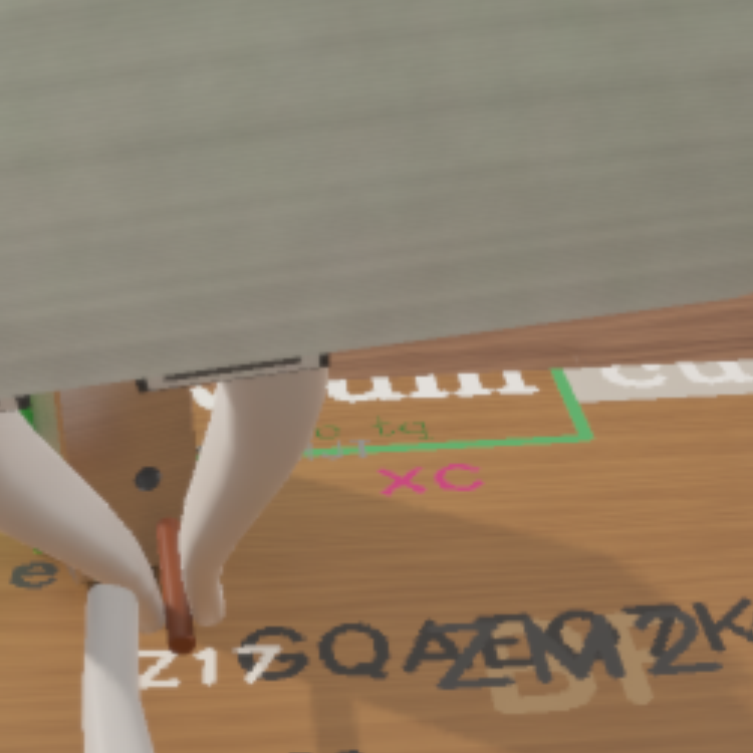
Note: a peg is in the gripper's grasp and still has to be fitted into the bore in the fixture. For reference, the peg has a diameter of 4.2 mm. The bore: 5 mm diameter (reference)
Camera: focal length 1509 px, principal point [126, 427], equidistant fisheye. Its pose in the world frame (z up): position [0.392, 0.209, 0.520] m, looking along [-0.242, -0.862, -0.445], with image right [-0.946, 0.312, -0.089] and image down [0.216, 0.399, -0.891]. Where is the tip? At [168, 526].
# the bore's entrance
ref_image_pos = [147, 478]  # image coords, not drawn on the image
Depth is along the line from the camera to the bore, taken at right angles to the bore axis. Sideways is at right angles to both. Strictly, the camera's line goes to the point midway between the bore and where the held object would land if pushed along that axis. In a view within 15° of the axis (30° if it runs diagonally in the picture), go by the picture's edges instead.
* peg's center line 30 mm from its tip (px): [180, 634]
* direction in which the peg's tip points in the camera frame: [-0.04, -0.50, 0.87]
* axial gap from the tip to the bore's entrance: 15.3 mm
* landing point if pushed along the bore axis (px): [139, 487]
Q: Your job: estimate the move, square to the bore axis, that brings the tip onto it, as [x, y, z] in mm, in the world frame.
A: [-1.6, 0.0, 1.4]
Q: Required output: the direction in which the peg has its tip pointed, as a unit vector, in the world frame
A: [-0.28, -0.96, 0.06]
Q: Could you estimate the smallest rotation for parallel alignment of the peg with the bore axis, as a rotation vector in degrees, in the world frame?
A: [3, 0, 16]
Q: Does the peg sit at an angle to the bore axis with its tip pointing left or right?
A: right
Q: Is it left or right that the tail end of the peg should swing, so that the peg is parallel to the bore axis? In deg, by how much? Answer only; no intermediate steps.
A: right, 16°
